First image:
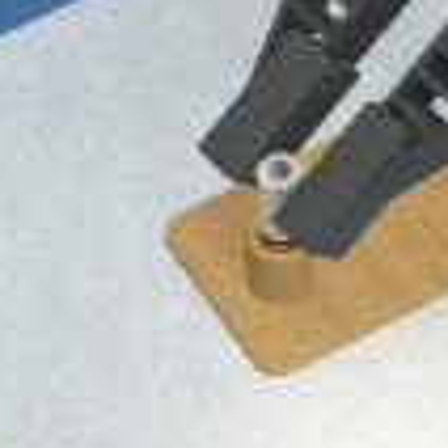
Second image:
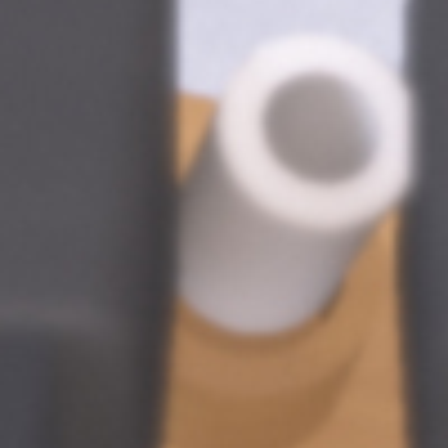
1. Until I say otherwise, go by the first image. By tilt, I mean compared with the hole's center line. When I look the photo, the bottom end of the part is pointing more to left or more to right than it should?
right
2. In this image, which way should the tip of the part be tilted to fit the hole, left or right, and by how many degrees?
Left, 4 degrees
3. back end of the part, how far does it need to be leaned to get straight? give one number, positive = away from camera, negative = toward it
-5°
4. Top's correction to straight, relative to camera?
5° toward the camera.
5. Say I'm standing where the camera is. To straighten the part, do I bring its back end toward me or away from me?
Toward
